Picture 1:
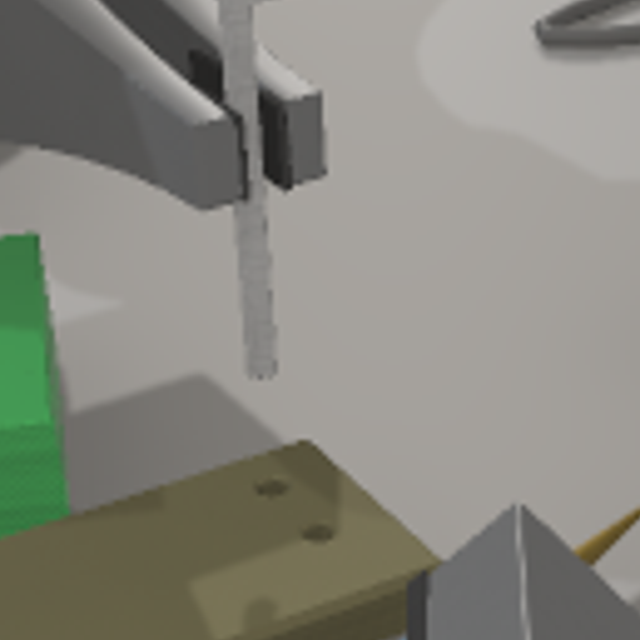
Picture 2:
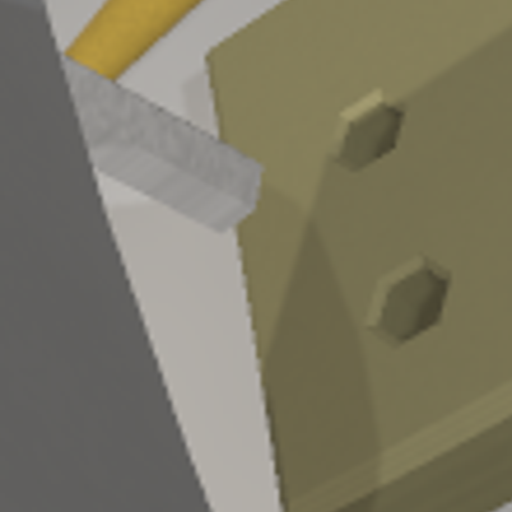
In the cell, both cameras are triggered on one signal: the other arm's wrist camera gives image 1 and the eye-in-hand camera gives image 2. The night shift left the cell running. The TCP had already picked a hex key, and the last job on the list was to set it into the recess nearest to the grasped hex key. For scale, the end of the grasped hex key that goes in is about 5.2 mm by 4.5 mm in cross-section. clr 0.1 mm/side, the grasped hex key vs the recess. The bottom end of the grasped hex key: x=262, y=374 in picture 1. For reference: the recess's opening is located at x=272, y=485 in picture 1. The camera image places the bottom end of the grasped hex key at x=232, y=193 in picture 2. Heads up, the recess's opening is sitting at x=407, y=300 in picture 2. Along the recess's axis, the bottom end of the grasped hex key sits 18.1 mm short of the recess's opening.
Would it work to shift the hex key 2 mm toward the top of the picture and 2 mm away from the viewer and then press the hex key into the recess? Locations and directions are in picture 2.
Not yet. Tilt the hex key's rear end 8° toward the top of the picture and 5° away from the viewer, pivoting on its tip. Then make that move, and slide it straight in.
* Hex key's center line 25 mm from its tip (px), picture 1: x=249, y=207
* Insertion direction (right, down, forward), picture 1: [0.04, 0.78, 0.63]
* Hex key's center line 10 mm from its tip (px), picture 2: x=117, y=131
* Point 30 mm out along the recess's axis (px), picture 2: x=113, y=50
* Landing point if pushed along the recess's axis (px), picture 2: x=402, y=333
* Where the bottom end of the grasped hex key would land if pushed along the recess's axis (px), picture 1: x=271, y=477
